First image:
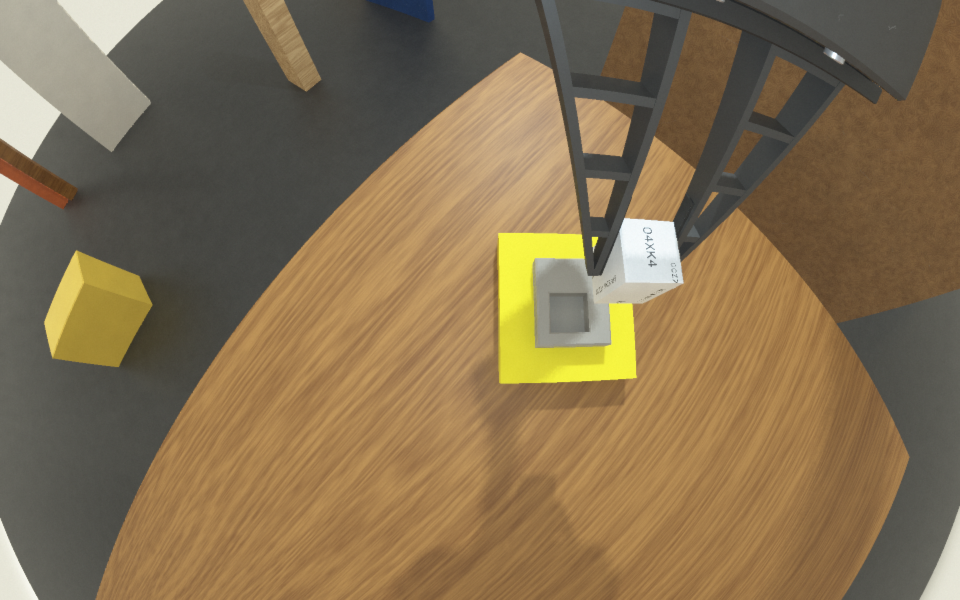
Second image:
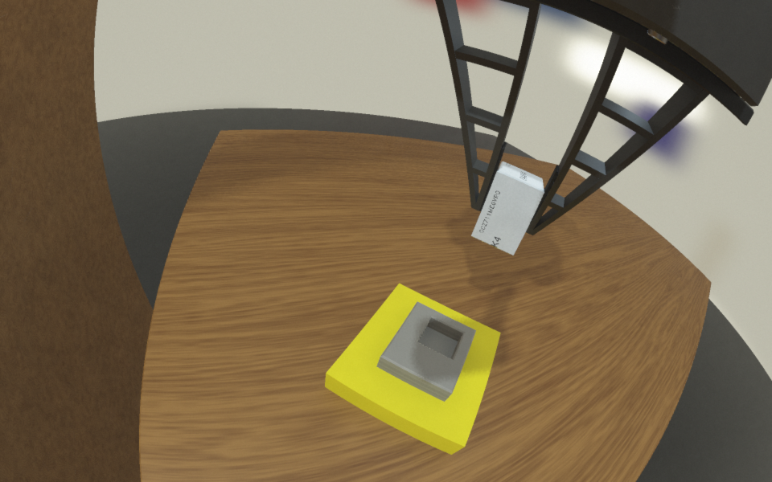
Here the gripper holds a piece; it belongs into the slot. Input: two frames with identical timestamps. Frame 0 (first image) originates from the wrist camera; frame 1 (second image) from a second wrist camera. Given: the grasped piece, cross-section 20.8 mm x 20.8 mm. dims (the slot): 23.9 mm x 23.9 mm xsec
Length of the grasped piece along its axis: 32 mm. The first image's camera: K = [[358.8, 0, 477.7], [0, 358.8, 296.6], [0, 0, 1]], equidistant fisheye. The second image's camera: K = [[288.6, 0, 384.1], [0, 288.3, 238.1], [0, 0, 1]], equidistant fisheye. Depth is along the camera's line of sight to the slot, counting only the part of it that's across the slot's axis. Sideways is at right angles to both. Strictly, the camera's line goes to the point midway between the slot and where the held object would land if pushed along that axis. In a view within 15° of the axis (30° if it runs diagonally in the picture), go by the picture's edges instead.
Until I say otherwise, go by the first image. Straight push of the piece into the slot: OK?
Yes. It's lined up and straight, so guide it straight in.
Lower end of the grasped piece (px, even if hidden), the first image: (616, 277)
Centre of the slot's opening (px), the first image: (569, 312)
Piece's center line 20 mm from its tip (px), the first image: (636, 261)
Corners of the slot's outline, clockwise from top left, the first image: (549, 292), (587, 292), (589, 331), (551, 332)
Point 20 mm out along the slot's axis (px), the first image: (578, 305)
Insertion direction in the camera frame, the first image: [0.00, 0.22, 0.98]
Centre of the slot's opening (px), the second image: (441, 336)
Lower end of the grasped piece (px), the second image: (495, 236)
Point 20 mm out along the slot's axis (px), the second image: (453, 316)
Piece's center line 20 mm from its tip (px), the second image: (511, 199)
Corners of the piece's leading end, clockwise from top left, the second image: (480, 220), (515, 236), (511, 255), (472, 236)
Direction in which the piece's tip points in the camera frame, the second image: [-0.19, 0.81, 0.56]
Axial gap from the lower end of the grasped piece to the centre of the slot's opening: 78 mm
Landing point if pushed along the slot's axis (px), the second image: (442, 336)
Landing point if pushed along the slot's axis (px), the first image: (569, 312)
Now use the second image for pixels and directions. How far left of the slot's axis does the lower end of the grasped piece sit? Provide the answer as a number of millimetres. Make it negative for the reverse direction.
0
